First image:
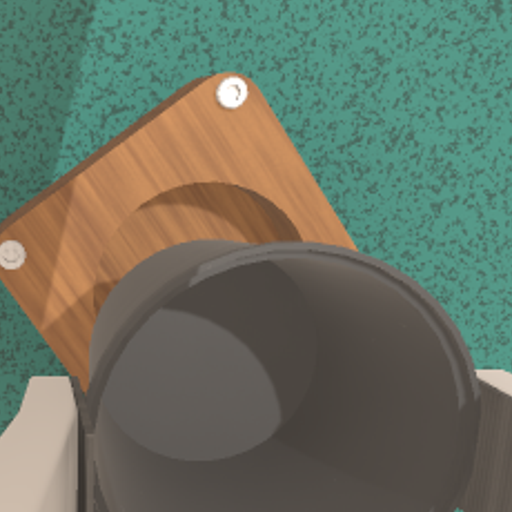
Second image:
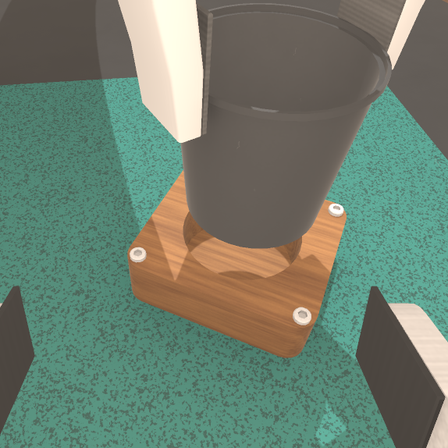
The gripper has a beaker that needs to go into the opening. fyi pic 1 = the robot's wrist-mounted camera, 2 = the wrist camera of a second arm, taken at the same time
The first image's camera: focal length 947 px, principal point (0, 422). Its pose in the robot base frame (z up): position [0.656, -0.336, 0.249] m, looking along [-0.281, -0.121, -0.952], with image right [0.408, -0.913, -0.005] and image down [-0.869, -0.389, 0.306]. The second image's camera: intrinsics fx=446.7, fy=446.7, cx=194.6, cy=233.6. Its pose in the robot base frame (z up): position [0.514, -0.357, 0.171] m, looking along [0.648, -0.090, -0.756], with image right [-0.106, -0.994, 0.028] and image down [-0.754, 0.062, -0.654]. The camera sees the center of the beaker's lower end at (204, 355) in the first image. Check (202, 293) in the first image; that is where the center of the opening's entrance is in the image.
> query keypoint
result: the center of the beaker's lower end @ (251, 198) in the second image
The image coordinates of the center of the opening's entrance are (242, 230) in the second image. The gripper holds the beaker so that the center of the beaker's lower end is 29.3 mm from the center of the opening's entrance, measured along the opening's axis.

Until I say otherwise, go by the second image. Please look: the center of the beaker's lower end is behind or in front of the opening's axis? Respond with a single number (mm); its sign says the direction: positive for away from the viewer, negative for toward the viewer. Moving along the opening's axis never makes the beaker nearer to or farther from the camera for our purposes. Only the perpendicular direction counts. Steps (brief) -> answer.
The second image: leading end at (251, 198), opening at (242, 230)
The first image: leading end at (204, 355), opening at (202, 293)
Let g be the gap along the axis, d the offset away from the second image's camera, and s the offset to the right in the second image
s ≈ 1.5 mm
In the second image it looks 12.7 mm out along the axis: 0.67 g + 0.74 d = 12.7
In the first image it looks 9.2 mm across the axis (down is positive): -1.0 d + 0.02 s = 9.2
Solving: g = 29.1 mm, d = -9.2 mm
Final answer: -9.2

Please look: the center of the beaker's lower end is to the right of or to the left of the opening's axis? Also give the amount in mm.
right, 1.5 mm

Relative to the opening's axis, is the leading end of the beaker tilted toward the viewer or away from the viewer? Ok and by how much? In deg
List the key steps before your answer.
Leading end at (251, 198)
50 mm back along its center line: (273, 74)
If it were straight, that would be at (273, 74)
The difference has a component of 0.0 px away from the viewer
At about 1.78 px/mm, that's 0.0 / 1.78 = 0.0 mm
Its rear end leans asin(0.0 / 50) = 0° that way
Final answer: 0°

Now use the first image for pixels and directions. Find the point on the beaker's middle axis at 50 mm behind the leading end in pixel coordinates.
(266, 429)

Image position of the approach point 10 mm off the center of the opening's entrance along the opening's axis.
(211, 301)

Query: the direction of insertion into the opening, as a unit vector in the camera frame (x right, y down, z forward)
[0.00, -0.31, 0.95]

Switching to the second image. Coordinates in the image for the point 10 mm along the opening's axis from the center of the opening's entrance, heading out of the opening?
(244, 215)

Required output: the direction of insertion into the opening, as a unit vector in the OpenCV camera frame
[-0.03, 0.65, 0.76]

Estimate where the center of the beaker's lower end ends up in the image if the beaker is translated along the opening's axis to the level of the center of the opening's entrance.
(243, 247)

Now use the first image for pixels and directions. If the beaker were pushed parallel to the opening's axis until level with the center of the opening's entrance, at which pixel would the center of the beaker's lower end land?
(179, 326)
